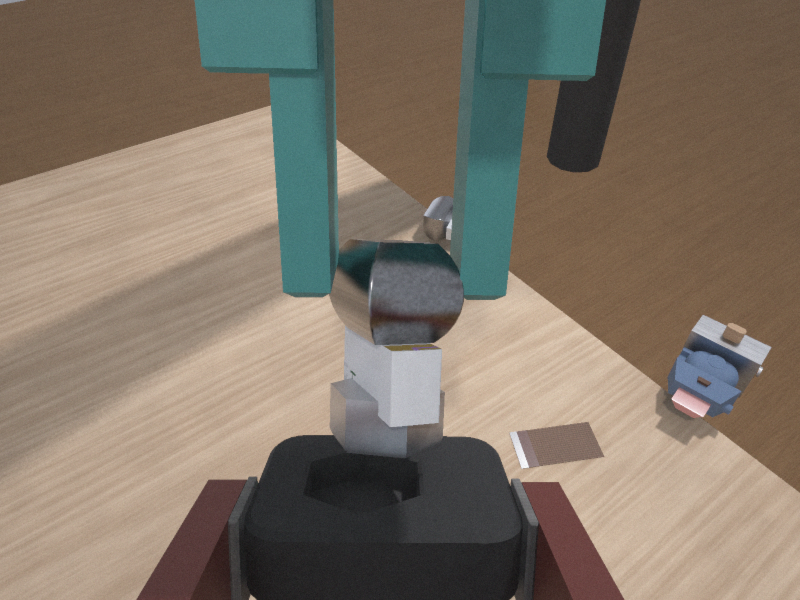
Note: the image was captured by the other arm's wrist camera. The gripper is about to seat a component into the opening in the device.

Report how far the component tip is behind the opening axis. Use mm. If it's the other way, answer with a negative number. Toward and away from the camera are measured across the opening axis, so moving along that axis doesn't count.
2.7

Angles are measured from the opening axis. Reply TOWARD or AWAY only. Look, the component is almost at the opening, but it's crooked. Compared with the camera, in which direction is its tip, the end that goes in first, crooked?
TOWARD

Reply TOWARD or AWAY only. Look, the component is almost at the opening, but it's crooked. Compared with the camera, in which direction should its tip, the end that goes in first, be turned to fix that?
AWAY

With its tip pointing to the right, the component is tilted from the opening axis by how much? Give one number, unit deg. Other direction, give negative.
-1

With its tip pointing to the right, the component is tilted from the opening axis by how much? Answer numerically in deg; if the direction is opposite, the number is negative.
-1

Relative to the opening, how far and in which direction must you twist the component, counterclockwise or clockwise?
Twist it 20° clockwise.

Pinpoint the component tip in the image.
[385, 437]

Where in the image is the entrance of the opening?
[363, 474]

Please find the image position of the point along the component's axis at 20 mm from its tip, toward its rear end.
[387, 352]

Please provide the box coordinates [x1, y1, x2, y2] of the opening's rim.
[303, 446, 420, 509]

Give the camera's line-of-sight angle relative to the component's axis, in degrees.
70

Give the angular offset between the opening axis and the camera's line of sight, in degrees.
60

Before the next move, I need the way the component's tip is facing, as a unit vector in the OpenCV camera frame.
[-0.03, 0.99, 0.12]

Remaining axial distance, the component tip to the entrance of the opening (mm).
7.8 mm

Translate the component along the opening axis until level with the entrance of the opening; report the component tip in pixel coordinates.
[384, 468]
